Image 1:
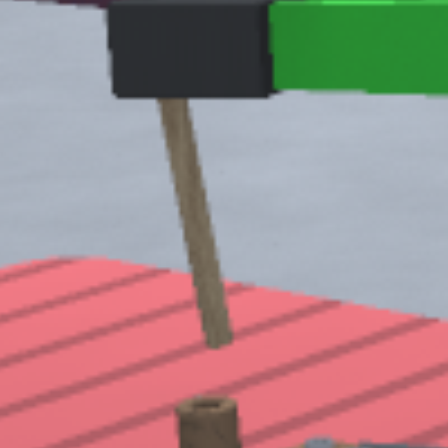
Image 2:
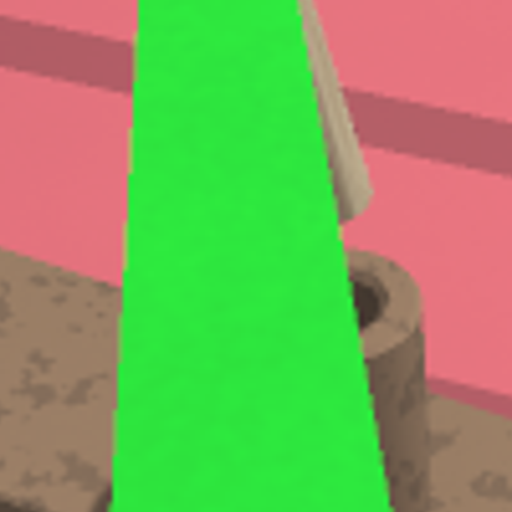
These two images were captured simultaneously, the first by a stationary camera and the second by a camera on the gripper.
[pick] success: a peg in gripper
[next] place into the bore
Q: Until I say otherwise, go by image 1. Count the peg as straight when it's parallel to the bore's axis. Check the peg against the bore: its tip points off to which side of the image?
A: Right
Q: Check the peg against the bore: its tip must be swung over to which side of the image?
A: Left
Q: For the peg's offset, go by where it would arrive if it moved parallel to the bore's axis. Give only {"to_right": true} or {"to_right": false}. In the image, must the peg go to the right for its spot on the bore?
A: {"to_right": false}
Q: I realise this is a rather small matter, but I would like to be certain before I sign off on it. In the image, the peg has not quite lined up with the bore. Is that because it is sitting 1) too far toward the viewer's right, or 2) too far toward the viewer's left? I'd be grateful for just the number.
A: 1
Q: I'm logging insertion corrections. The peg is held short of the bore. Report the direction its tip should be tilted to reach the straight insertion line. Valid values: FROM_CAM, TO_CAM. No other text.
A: TO_CAM
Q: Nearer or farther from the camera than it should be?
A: nearer
